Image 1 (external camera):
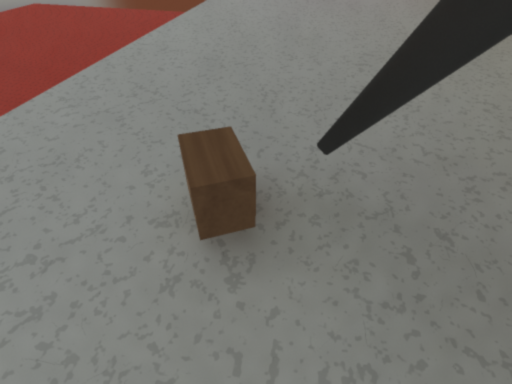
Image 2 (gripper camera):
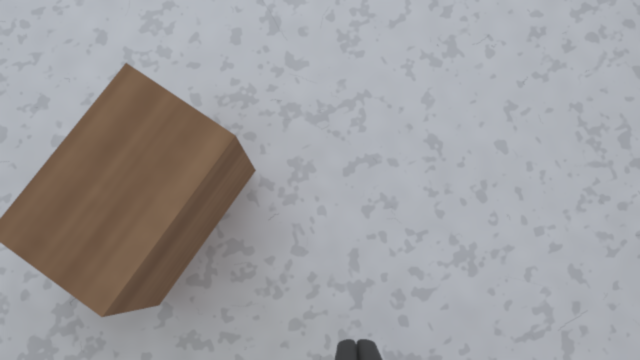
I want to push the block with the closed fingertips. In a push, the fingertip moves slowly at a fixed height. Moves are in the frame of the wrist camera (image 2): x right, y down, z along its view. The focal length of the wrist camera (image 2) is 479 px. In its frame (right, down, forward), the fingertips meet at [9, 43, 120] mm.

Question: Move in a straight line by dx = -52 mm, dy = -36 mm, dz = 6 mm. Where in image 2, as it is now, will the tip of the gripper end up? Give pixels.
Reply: [155, 208]

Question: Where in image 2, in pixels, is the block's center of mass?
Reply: [144, 196]

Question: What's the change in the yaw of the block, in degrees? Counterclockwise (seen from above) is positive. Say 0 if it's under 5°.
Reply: 0

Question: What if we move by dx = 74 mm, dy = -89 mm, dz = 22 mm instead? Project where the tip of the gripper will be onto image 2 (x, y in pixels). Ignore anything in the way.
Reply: [600, 25]

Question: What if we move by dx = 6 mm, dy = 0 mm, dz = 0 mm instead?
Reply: [379, 352]

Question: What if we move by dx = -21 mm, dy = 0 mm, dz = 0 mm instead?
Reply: [270, 352]
